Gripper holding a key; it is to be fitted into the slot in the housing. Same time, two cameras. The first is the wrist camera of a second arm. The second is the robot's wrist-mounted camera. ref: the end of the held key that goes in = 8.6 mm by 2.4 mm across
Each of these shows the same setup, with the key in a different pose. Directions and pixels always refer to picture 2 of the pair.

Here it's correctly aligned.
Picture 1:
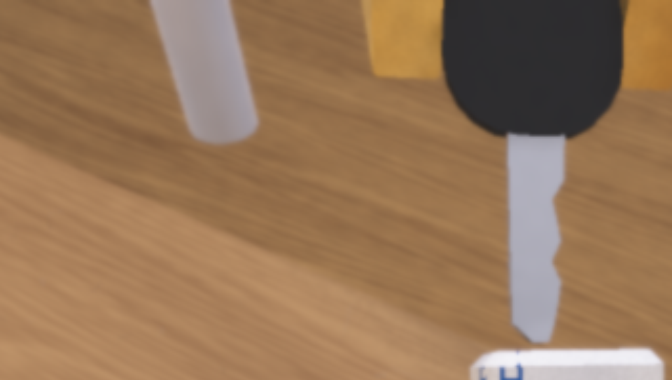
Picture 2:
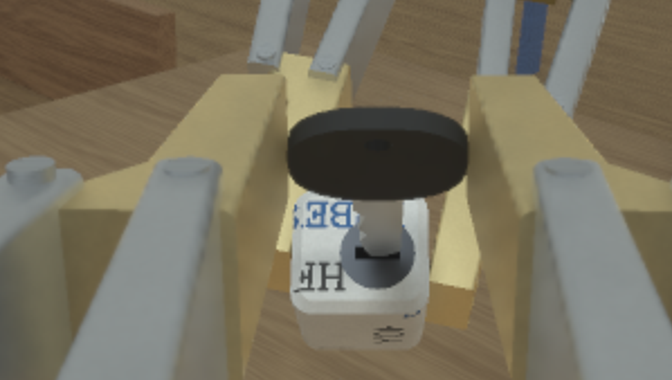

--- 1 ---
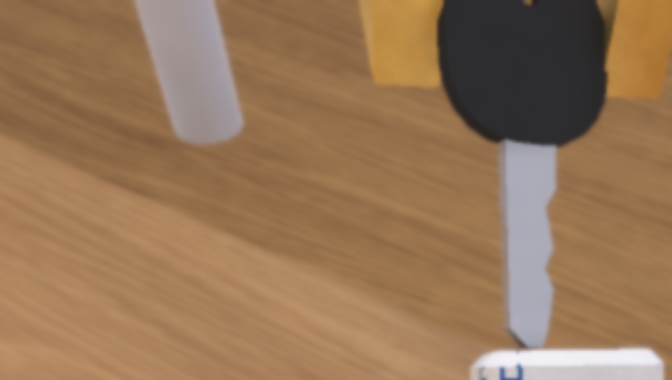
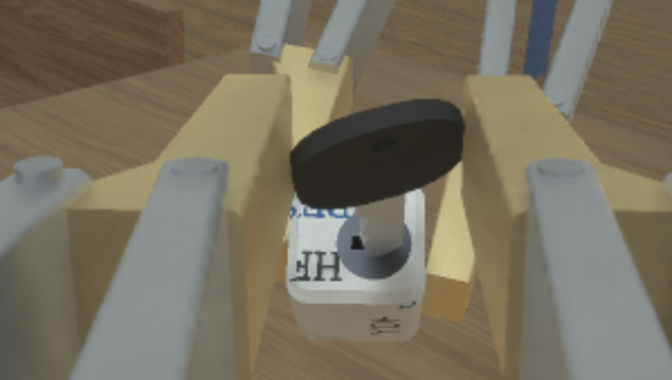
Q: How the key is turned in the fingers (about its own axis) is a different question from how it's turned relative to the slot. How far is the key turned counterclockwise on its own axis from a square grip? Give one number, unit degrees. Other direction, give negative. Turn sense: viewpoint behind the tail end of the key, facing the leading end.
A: 16
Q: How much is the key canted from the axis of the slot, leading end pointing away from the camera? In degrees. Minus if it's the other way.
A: 0
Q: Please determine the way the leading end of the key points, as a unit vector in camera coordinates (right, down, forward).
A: [-0.01, 0.42, 0.91]
